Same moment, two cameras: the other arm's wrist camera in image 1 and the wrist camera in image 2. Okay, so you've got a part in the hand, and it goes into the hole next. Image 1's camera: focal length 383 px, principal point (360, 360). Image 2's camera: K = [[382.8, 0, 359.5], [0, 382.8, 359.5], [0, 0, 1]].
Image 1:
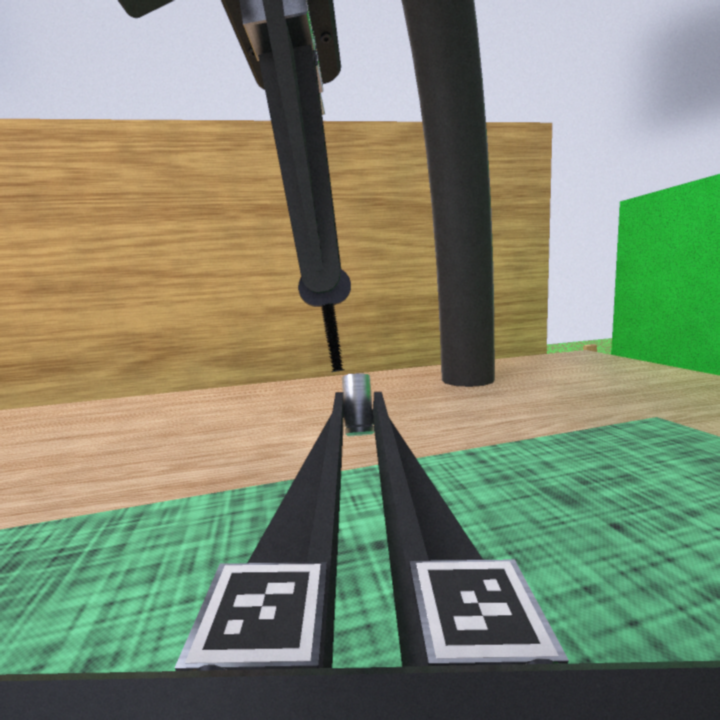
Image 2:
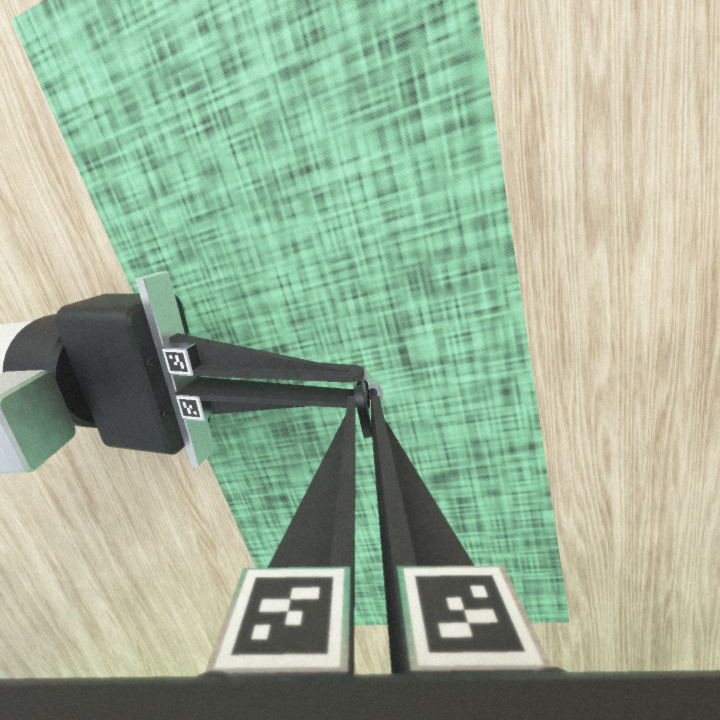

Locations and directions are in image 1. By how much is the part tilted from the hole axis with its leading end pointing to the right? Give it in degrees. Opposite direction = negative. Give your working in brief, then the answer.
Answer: Leading end at (338, 371)
30 mm back along its center line: (326, 299)
If it were straight, that would be at (334, 303)
The difference has a component of 6.5 px to the left
At about 2.37 px/mm, that's 6.5 / 2.37 = 2.7 mm
Its tail end leans asin(2.7 / 30) = 5° that way, so its leading end points to the right
Final answer: 5
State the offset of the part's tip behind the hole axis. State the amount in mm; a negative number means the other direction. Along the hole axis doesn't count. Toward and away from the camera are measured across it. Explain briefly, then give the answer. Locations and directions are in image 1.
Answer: Image 1: leading end at (338, 371), hole at (355, 376)
Image 2: leading end at (362, 384), hole at (372, 394)
Let g be the gap along the axis, d the offset away from image 1's camera, and s the offset to the right in image 1
s ≈ -7.3 mm
In image 1 it looks 2.7 mm out along the axis: 0.98 g - 0.21 d = 2.7
In image 2 it looks -1.1 mm across the axis (right is positive): 0.89 d - 0.47 s = -1.1
Solving: g = 1.7 mm, d = -5.1 mm
Final answer: -5.1
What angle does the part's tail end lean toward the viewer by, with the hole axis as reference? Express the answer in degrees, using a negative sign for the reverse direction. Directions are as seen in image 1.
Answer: 13
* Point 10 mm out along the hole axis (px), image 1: (354, 354)
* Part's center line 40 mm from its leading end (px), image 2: (363, 416)
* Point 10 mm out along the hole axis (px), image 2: (377, 402)
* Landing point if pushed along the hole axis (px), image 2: (361, 383)
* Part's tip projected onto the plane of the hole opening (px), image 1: (338, 375)
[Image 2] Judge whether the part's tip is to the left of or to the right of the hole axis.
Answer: Left
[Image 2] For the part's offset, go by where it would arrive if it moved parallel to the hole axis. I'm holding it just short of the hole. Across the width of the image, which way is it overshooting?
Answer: To the left.
